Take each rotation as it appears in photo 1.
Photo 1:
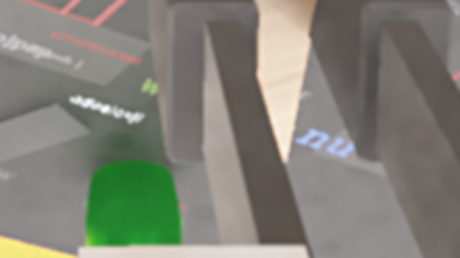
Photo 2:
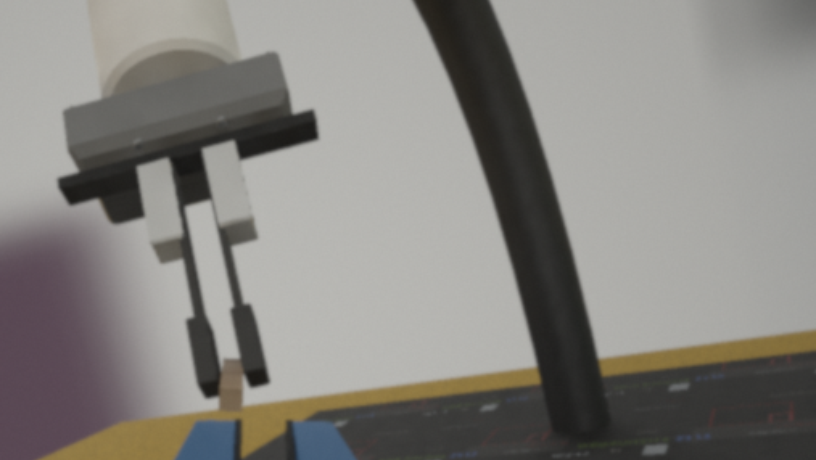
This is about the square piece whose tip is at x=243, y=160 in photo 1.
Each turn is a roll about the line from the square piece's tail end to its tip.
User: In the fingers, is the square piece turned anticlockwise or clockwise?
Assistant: anticlockwise
